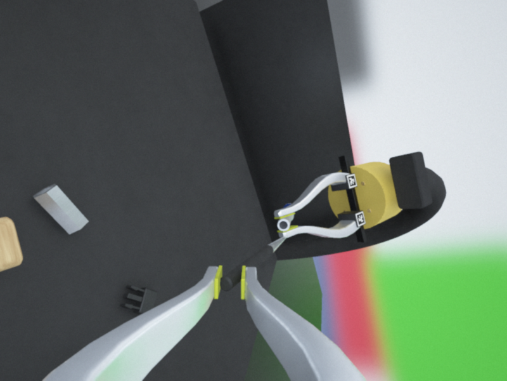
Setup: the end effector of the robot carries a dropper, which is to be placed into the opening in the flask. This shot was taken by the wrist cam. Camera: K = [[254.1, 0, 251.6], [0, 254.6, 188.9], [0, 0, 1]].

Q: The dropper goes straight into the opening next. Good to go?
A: No. Tilt the dropper's back end 13 degrees right, pivoting on its tip. Move the dropper 3.7 mm left and 9.7 mm up in the image. Then slide it straight in.

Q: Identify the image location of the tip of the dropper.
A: (287, 235)

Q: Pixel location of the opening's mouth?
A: (283, 225)

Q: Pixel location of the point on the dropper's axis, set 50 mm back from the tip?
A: (269, 249)

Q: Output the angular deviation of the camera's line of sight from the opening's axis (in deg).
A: 11 degrees

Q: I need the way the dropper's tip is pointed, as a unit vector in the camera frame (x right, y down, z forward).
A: [0.40, -0.05, 0.91]

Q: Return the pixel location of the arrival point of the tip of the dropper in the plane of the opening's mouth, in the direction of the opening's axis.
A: (287, 235)

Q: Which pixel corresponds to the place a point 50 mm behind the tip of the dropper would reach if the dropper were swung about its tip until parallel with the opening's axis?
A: (283, 250)
